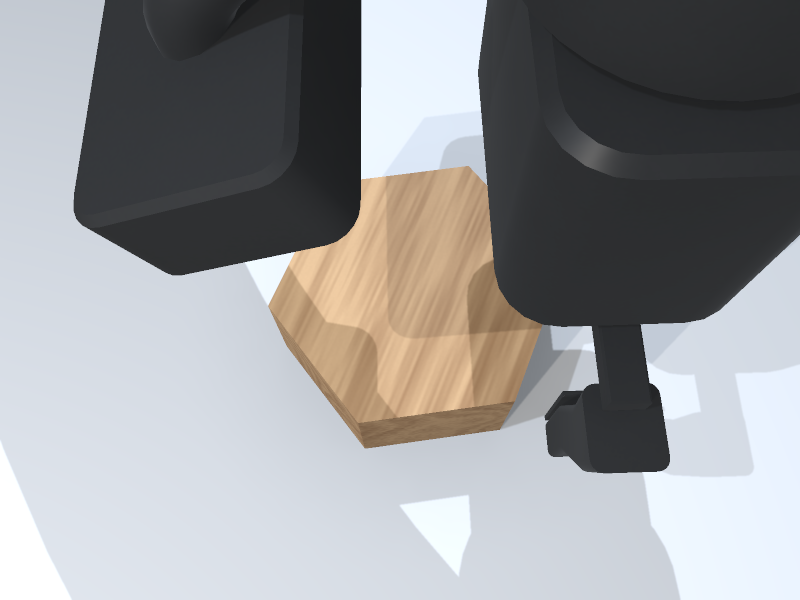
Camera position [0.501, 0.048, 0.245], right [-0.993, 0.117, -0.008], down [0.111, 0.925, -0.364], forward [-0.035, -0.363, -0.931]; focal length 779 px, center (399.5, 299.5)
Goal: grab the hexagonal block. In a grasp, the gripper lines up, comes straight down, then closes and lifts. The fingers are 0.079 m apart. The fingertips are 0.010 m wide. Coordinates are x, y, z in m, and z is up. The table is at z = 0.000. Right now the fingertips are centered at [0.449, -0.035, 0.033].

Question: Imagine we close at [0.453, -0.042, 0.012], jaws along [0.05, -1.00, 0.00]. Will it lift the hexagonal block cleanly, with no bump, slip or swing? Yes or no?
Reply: No
